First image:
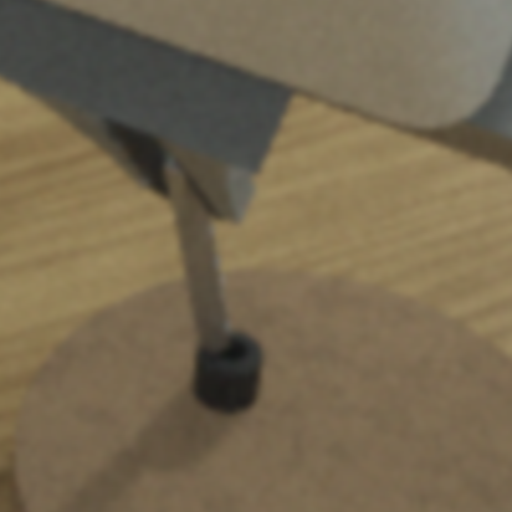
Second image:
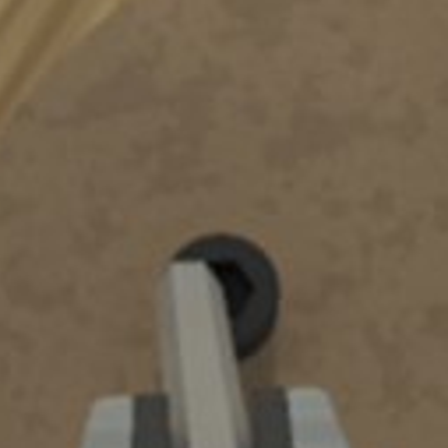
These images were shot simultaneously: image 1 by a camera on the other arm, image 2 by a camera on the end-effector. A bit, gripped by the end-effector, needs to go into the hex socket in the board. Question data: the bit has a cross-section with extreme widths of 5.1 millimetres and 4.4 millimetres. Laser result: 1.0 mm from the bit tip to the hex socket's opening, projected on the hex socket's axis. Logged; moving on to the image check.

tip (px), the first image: (214, 336)
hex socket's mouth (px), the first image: (230, 349)
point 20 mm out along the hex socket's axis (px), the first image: (247, 230)
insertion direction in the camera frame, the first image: [-0.10, 0.90, 0.43]
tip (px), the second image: (188, 289)
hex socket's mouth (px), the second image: (220, 290)
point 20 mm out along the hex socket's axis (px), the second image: (220, 230)
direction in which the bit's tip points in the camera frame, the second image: [-0.06, -0.11, 0.99]
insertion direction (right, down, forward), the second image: [0.00, 0.35, 0.94]
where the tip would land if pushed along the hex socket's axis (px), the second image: (188, 292)
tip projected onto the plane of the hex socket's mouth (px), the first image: (213, 342)

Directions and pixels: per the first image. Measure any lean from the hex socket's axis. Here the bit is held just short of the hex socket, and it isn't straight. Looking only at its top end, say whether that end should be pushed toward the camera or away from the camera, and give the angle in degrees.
Away from the camera, 26.0°

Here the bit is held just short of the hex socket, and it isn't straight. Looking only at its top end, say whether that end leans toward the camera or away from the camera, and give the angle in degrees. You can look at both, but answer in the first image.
Toward the camera, 26.0°

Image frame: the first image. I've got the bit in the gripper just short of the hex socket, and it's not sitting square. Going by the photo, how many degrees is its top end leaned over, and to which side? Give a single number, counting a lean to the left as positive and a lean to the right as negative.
7.5°

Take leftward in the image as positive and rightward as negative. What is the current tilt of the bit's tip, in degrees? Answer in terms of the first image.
-7.5°

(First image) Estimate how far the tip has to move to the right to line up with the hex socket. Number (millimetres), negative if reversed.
2

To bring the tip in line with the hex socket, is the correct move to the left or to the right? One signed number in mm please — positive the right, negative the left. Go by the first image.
2

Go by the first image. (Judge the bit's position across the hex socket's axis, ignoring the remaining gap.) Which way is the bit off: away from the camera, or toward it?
away
